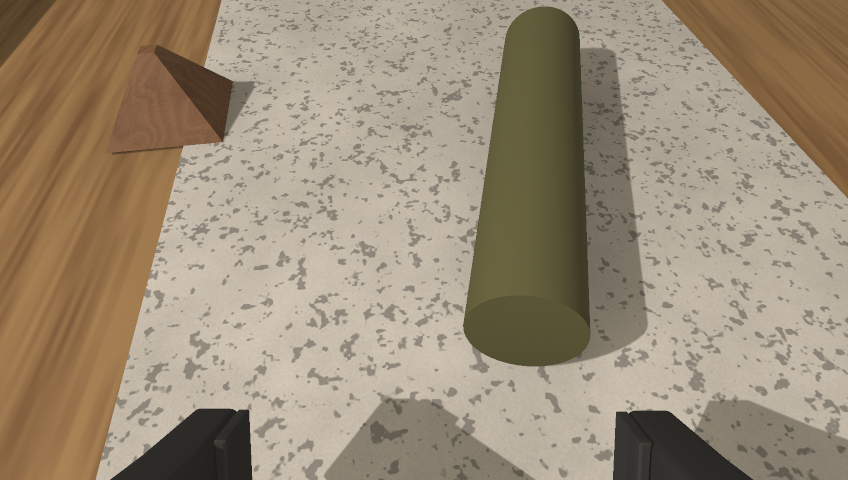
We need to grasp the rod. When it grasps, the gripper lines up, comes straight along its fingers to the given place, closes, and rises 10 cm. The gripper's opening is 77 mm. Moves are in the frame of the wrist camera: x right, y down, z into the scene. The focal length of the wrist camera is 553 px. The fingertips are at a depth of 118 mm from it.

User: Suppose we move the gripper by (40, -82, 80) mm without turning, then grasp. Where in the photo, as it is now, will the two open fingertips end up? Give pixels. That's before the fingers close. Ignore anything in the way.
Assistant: (433, 139) and (649, 139)

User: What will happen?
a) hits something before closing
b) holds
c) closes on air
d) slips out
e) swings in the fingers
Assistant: b
